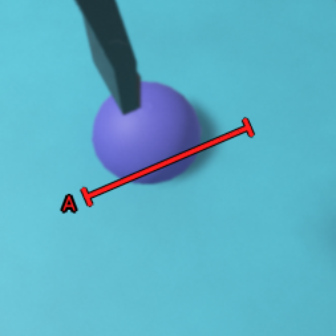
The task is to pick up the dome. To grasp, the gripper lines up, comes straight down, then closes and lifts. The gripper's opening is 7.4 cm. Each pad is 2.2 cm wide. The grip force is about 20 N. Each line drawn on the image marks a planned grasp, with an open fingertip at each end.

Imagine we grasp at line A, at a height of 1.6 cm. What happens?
It slips out as the fingers close.
